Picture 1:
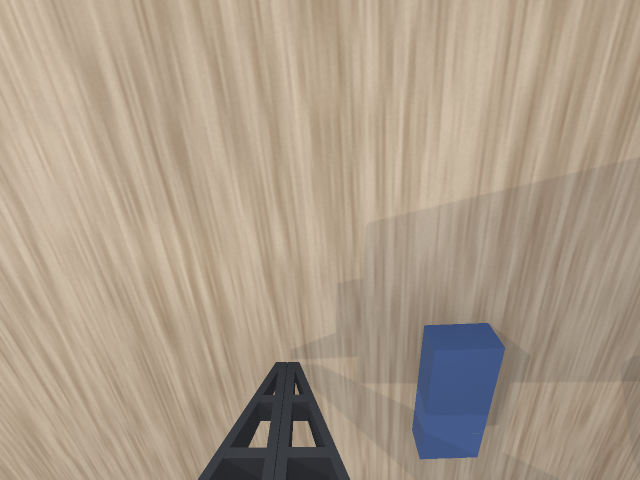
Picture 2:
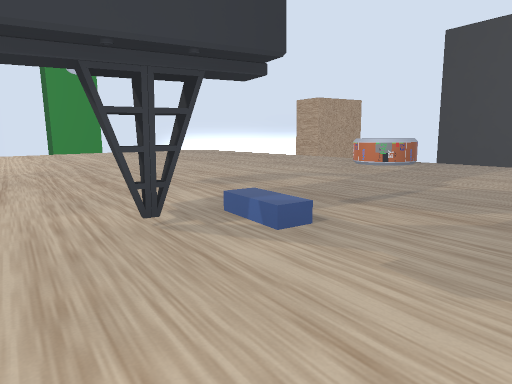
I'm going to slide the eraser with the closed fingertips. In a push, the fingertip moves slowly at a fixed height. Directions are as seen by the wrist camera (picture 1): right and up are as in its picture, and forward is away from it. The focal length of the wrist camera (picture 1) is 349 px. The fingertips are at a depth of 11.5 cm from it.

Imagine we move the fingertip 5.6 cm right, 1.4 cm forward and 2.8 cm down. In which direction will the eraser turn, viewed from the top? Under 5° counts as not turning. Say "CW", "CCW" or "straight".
CCW
